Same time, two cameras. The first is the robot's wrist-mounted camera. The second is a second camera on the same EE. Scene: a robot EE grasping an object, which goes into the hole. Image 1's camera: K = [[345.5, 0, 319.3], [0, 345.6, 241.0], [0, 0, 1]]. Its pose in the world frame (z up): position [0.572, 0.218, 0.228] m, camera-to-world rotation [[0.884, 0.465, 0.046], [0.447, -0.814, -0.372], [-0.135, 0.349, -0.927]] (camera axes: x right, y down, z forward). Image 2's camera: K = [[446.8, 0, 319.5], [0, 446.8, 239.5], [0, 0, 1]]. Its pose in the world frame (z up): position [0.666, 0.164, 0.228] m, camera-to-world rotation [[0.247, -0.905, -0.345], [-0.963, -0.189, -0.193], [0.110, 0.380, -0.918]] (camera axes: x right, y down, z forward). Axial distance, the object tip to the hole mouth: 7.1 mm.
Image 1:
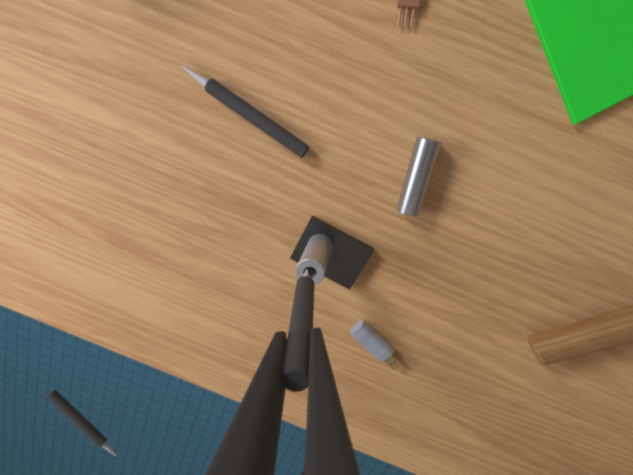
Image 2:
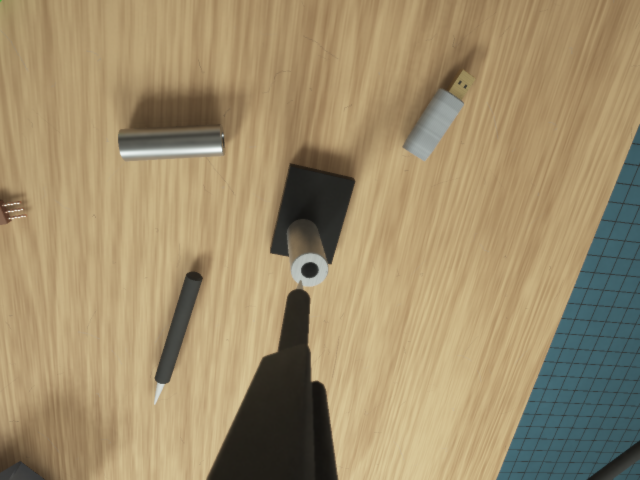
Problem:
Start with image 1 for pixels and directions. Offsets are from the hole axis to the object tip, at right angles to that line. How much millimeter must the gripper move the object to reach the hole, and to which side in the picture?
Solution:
2.1 mm to the right

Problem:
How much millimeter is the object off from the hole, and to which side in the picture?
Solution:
2.1 mm to the left

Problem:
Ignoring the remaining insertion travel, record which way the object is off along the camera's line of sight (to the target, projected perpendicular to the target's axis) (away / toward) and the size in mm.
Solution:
Toward, 4.4 mm

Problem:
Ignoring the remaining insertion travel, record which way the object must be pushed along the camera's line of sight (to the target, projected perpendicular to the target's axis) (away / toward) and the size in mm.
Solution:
Away, 4.4 mm

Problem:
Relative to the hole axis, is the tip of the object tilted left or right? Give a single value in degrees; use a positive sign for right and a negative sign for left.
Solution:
-6

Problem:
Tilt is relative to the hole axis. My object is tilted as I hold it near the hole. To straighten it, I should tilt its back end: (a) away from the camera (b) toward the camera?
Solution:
a

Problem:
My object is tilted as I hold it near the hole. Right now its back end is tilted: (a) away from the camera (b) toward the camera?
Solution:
b
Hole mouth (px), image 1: (309, 272)
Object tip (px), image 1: (306, 270)
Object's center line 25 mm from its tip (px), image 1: (305, 288)
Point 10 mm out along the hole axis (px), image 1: (307, 280)
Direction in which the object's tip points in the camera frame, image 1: [0.00, -0.27, 0.96]
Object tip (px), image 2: (300, 281)
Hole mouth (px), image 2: (309, 270)
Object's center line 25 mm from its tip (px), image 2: (297, 305)
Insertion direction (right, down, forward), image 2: [-0.11, -0.38, 0.92]
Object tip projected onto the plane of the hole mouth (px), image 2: (299, 273)
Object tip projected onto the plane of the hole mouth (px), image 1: (309, 265)
